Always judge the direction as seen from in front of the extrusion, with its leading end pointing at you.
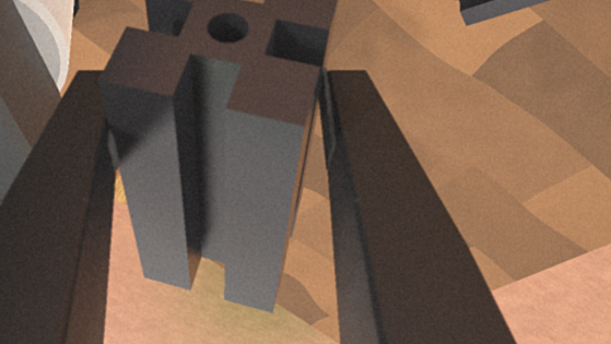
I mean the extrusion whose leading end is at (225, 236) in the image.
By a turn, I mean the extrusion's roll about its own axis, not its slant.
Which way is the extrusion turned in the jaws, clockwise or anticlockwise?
anticlockwise

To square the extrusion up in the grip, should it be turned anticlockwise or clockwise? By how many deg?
16° clockwise
